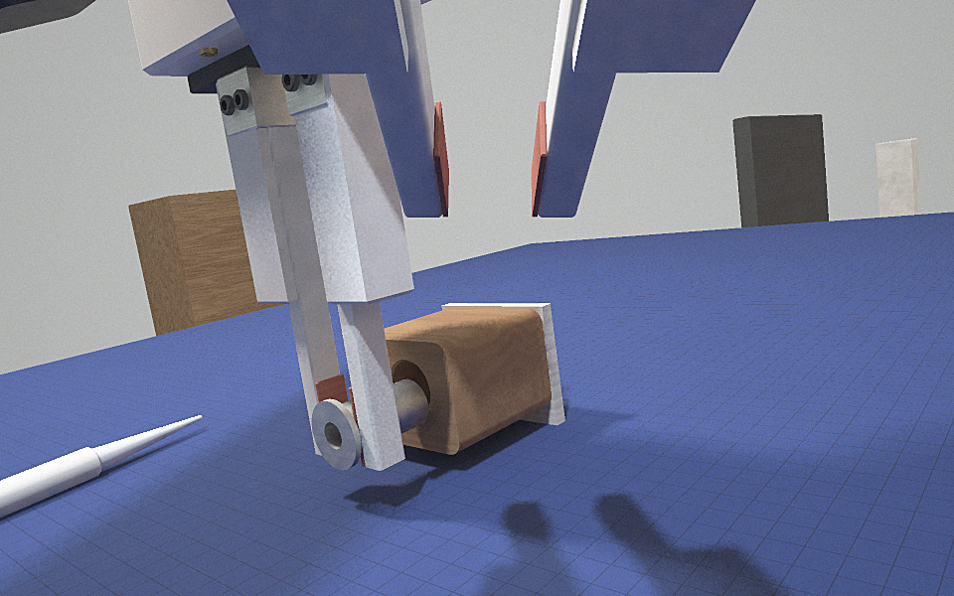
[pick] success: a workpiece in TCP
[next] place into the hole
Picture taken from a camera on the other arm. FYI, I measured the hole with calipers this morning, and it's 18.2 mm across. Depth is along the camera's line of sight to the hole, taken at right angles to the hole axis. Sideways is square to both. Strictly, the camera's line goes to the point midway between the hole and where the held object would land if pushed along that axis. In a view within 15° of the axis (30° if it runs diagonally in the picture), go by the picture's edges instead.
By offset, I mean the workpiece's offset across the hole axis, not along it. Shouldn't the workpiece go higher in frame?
Yes
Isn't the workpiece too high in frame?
No
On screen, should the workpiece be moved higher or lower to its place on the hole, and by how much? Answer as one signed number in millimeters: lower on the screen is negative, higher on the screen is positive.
+5 mm
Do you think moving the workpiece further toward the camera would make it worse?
Yes
